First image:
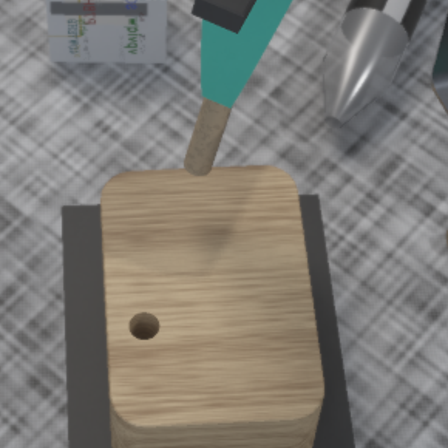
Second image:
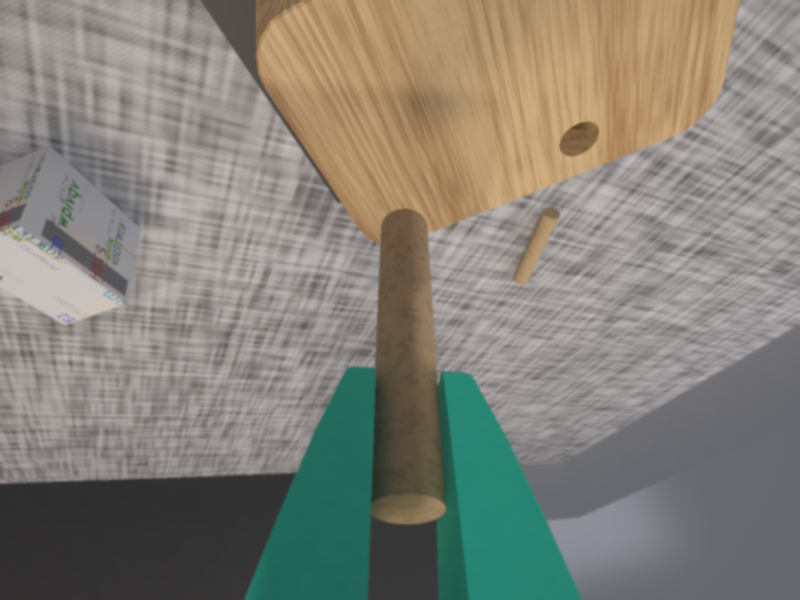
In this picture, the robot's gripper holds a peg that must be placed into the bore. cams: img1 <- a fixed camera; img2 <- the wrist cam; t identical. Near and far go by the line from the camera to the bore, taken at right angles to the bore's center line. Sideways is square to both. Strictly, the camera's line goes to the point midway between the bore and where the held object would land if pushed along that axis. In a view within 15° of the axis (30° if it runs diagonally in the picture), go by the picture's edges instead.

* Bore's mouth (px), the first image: (144, 326)
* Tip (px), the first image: (197, 165)
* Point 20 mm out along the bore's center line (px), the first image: (144, 290)
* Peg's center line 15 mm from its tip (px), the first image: (209, 129)
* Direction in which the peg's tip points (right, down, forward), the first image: [-0.18, 0.67, 0.72]
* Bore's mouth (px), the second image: (579, 139)
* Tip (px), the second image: (404, 227)
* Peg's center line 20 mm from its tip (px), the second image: (405, 313)
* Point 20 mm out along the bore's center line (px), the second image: (621, 203)
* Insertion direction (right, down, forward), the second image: [-0.18, -0.79, 0.59]
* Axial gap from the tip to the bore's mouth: 21 mm
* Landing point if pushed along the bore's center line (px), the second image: (384, 151)
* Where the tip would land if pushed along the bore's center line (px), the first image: (195, 205)
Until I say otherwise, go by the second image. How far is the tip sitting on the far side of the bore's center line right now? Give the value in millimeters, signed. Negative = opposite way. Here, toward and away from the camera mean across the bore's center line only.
-21
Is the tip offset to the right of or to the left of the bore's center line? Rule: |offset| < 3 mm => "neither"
Left
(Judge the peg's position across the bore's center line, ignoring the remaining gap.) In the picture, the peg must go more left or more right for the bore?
More right
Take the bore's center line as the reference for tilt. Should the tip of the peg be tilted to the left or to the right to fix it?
The tip should be tilted to the left.
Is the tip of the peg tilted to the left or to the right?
The tip is tilted to the right.
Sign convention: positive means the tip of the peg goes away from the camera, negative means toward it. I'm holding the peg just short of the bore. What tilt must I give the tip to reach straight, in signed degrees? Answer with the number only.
-11.6
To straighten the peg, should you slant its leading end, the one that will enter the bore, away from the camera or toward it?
toward
